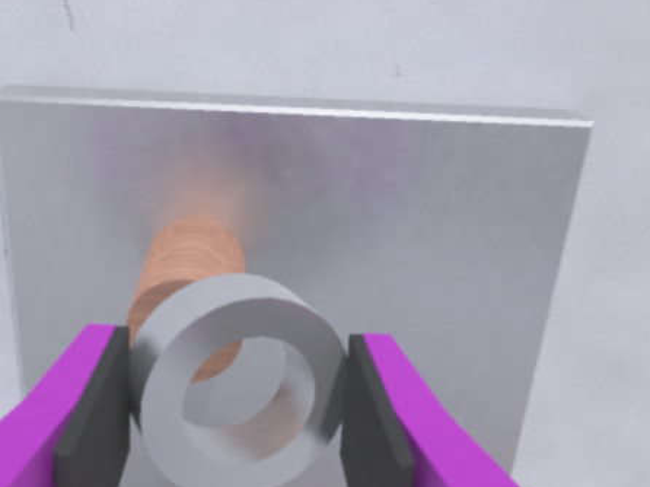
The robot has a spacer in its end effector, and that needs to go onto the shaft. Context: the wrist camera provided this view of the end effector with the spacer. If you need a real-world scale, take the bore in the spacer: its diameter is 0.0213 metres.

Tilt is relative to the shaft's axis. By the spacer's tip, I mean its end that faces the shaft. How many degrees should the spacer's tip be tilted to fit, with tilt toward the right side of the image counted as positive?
20°

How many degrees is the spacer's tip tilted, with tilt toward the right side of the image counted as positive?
-20°

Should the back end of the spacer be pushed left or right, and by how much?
Left, 20°

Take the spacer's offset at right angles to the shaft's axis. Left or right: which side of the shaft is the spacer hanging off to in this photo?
right

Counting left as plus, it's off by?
-8 mm

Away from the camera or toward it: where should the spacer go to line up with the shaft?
Toward it

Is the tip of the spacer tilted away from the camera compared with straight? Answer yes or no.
yes

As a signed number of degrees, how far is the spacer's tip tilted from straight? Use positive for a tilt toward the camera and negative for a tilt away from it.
-8°
